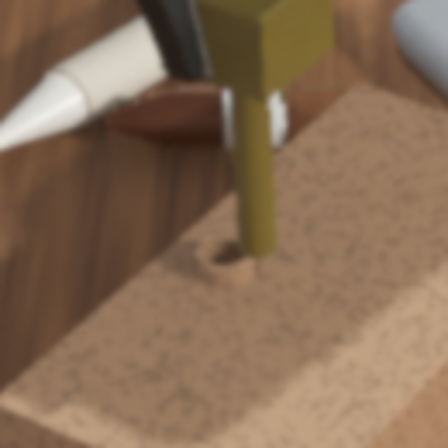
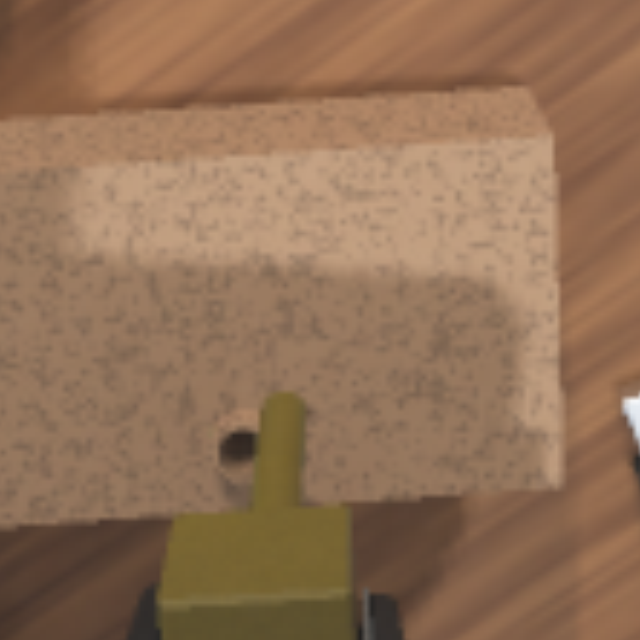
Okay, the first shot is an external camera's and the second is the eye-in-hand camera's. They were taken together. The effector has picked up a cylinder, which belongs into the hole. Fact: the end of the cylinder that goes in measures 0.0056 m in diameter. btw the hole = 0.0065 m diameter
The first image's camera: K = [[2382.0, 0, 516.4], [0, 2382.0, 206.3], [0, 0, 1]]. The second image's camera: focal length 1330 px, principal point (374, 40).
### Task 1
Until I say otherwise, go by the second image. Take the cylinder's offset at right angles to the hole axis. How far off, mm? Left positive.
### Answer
-4.5 mm
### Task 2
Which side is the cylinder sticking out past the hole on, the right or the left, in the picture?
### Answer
right
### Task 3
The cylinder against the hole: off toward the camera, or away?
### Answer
toward the camera
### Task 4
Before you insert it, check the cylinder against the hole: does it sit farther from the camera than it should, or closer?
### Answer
Closer
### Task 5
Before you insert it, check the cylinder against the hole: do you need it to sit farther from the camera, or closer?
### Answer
Farther
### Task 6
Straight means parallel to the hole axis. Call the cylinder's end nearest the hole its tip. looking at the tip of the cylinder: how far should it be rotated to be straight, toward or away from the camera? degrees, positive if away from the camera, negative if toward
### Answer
+2°
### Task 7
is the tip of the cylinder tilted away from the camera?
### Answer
no
